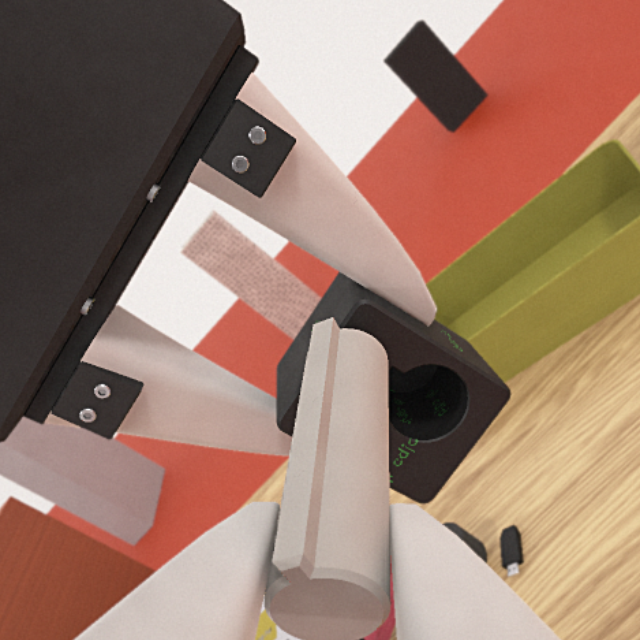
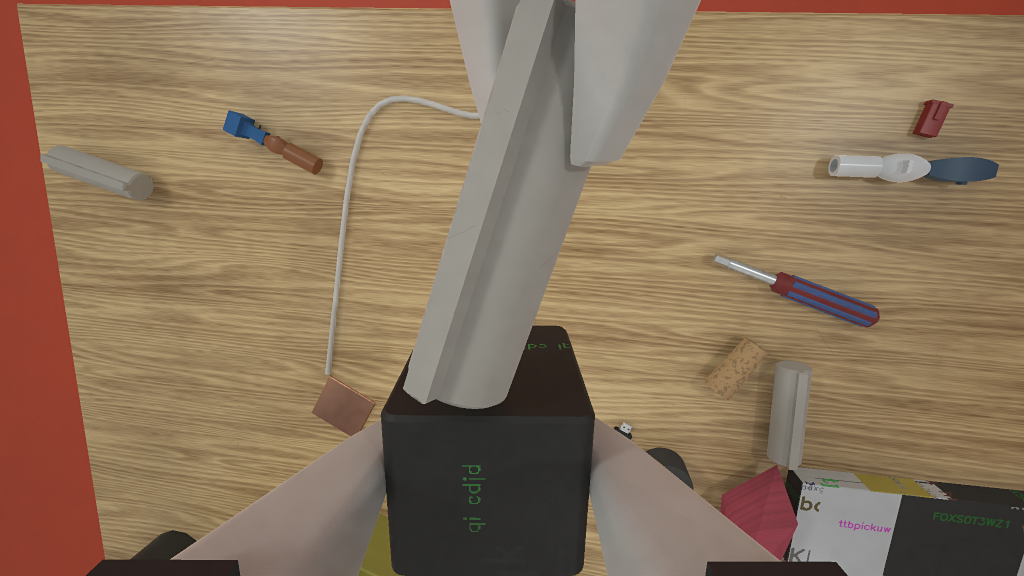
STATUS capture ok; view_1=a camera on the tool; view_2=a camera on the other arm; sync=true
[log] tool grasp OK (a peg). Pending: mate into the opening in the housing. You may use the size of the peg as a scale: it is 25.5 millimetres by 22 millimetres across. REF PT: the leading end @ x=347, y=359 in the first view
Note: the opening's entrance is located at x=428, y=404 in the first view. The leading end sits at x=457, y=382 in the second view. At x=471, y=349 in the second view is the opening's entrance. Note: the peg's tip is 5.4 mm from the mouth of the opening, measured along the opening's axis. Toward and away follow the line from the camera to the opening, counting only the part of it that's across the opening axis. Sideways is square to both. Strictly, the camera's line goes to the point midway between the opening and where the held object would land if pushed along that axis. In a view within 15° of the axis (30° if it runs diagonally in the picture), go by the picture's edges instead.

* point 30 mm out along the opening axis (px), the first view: x=456, y=456
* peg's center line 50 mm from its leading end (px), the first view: x=335, y=506
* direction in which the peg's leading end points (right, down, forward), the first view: [0.01, -0.56, 0.83]
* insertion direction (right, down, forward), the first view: [-0.15, -0.32, 0.94]
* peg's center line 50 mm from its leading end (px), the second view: x=533, y=153
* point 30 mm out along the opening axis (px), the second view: x=470, y=244
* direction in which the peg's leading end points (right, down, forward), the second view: [-0.32, 0.92, 0.24]
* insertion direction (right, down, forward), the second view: [-0.02, 0.96, 0.28]
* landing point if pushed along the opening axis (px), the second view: x=457, y=404
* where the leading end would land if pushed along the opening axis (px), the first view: x=345, y=352
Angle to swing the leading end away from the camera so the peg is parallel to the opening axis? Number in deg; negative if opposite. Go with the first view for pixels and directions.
10.8
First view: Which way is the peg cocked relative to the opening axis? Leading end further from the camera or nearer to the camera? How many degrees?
nearer, 10.8°
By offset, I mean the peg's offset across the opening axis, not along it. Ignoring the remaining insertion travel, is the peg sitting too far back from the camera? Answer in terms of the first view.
No.
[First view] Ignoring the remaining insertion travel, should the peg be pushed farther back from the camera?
Yes.
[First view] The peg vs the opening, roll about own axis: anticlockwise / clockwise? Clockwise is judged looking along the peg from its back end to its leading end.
clockwise
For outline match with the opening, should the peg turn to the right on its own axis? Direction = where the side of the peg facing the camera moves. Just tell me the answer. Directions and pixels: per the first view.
no
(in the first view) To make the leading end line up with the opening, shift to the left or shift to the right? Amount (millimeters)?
right, 16 mm
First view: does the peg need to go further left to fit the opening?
no
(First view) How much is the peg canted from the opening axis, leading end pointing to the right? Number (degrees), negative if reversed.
14.1
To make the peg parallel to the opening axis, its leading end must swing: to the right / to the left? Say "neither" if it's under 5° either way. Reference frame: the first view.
left
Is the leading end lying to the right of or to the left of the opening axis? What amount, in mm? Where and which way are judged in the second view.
left, 4 mm
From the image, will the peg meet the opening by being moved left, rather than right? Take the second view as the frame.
No
